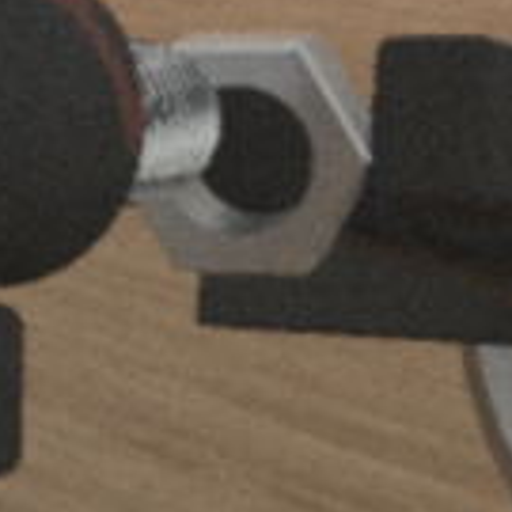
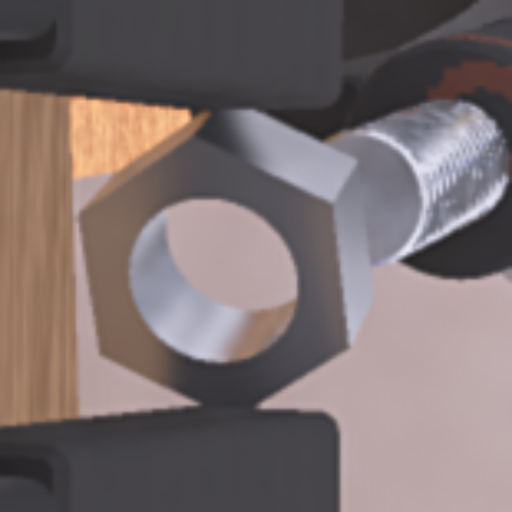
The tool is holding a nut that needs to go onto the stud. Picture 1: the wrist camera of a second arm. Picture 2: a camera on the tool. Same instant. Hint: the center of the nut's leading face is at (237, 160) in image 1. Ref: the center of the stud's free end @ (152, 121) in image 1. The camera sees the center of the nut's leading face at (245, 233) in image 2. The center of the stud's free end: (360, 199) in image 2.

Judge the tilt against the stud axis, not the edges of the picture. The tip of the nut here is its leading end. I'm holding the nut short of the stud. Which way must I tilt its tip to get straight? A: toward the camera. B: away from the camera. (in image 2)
A
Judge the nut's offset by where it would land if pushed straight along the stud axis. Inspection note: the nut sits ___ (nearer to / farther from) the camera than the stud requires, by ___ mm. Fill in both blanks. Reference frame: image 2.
Farther from, 2.0 mm
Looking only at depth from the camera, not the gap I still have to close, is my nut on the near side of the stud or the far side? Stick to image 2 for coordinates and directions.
It's on the far side.
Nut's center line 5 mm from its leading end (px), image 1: (254, 147)
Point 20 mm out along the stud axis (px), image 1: (293, 122)
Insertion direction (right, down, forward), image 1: [-0.47, 0.00, -0.88]
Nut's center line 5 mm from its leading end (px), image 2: (221, 268)
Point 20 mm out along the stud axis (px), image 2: (220, 258)
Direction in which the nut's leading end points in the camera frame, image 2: [0.23, -0.36, 0.90]
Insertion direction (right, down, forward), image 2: [0.38, -0.18, 0.91]
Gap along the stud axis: 11.8 mm
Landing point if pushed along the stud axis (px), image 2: (325, 201)
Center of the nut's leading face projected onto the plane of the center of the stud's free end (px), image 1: (150, 162)
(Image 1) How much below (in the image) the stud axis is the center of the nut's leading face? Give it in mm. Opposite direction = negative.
2.1
